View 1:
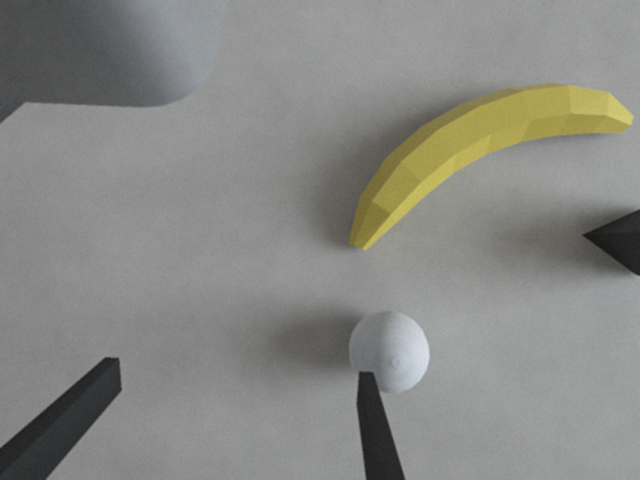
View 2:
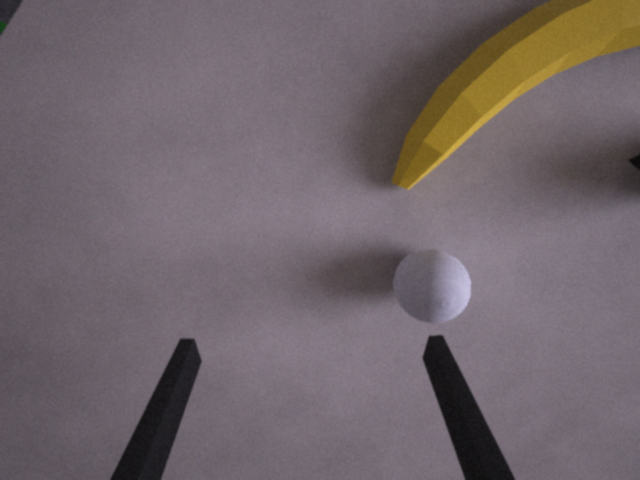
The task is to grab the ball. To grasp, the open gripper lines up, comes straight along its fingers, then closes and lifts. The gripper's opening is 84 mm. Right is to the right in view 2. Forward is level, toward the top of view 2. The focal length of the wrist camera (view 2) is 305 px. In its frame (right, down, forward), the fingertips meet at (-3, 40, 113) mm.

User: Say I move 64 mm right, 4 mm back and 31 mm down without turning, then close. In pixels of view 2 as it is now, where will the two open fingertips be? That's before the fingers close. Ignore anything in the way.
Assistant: (359, 313) and (534, 311)

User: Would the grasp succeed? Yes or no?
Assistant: No
